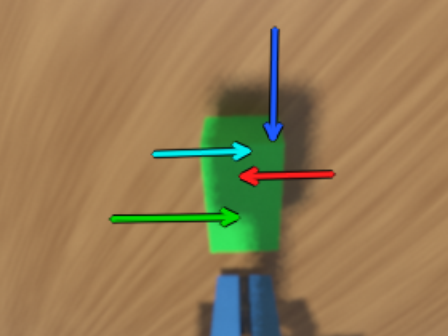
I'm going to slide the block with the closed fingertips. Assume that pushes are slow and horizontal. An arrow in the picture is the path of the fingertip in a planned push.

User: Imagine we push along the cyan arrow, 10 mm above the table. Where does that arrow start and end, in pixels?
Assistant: From [155, 154] to [247, 151]

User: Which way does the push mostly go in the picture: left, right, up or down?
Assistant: right

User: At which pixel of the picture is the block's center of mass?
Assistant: [242, 186]

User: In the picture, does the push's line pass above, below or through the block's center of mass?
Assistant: Above it

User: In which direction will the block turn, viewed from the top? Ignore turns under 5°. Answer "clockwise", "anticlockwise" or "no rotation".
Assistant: clockwise
